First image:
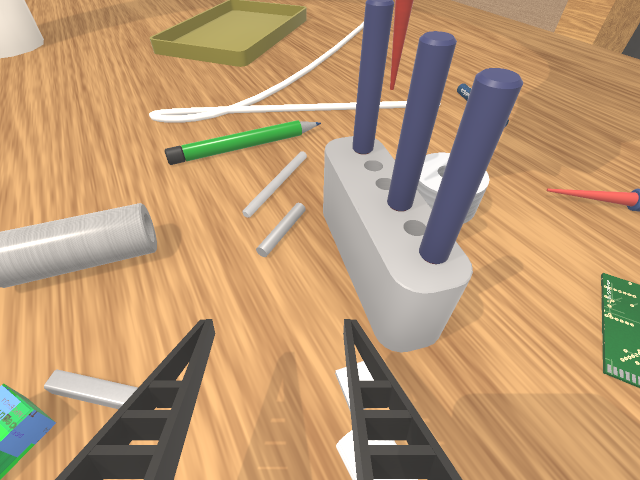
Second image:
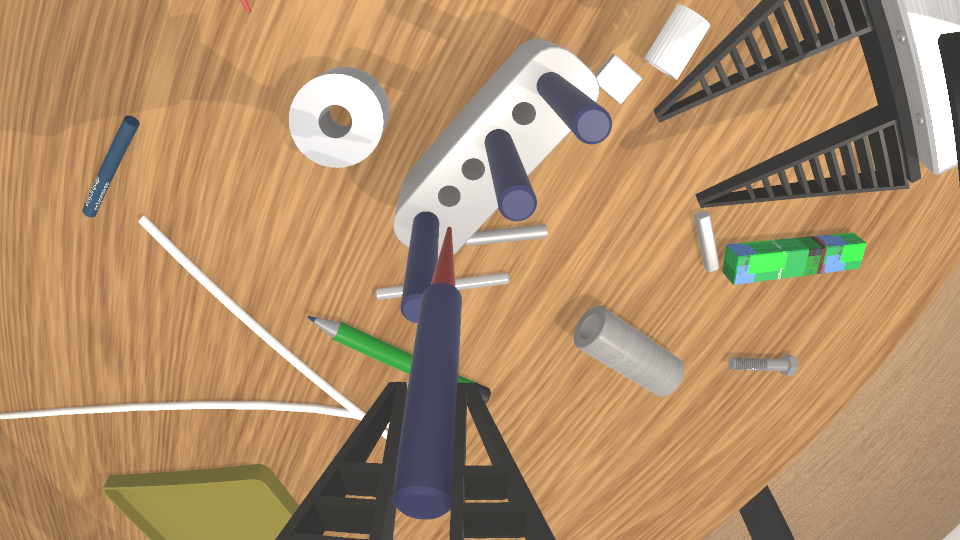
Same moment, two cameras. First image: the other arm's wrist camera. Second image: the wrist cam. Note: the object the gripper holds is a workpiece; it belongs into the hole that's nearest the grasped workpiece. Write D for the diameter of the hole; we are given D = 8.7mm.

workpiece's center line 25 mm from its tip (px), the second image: [444, 270]
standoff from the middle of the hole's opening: 35.6 mm
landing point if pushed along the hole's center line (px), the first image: [378, 167]
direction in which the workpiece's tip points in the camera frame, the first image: [0.01, 0.73, 0.68]
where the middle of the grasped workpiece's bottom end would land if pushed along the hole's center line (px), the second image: [449, 189]
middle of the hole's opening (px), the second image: [449, 196]
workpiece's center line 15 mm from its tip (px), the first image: [398, 45]
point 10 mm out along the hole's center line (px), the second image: [449, 206]

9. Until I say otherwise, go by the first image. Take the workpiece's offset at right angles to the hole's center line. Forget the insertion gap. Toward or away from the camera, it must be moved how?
Away from the camera

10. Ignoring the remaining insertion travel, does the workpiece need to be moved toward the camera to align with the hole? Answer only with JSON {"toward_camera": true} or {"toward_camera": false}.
{"toward_camera": false}

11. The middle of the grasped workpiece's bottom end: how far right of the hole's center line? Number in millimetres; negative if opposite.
2.6
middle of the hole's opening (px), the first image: [373, 165]
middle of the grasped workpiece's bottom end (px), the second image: [449, 228]

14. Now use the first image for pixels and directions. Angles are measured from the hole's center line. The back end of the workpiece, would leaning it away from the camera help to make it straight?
No

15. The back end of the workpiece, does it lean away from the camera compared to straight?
Yes
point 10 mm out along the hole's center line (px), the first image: [376, 146]
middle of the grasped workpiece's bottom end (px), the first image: [391, 89]

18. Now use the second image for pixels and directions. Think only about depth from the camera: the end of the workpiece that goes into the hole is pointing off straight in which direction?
Toward the camera

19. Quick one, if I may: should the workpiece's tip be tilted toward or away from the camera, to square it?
Away
